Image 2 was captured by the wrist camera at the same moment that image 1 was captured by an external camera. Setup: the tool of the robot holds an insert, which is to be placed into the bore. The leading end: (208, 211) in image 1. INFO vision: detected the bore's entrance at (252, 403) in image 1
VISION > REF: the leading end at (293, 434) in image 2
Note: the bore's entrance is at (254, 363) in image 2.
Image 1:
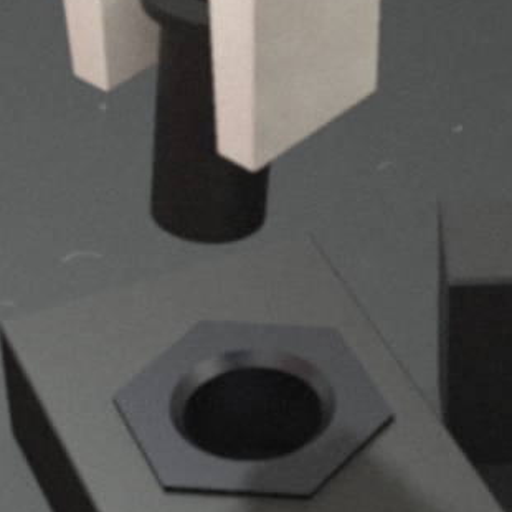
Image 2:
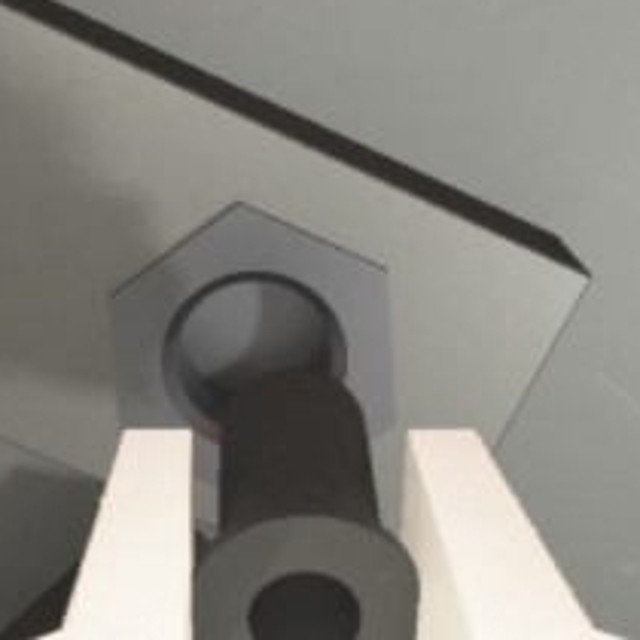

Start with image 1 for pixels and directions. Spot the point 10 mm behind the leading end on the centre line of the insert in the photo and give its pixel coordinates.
(213, 138)
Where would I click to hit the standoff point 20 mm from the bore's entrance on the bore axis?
(246, 279)
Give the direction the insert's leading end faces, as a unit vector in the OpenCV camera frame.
[-0.08, 0.83, 0.55]
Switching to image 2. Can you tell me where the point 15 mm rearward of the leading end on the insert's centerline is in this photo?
(298, 518)
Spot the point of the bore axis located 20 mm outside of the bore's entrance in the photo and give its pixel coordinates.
(259, 424)
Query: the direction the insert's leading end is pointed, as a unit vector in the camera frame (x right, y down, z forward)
[0.01, -0.55, 0.84]
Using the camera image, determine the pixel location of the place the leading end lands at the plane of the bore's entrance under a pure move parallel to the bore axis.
(280, 338)
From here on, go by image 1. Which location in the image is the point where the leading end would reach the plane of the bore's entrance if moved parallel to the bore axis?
(220, 405)
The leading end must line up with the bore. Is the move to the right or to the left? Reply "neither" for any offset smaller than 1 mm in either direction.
right
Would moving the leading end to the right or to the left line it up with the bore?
right
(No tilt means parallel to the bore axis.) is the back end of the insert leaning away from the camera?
yes
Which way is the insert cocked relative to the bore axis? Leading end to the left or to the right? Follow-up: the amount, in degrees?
left, 6°
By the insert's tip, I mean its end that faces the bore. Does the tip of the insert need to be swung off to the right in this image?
Yes.
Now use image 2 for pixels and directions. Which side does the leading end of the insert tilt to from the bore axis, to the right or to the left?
right
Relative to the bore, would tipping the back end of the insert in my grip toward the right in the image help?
Yes
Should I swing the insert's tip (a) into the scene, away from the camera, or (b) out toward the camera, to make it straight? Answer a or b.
a
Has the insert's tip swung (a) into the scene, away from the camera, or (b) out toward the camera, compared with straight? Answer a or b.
b
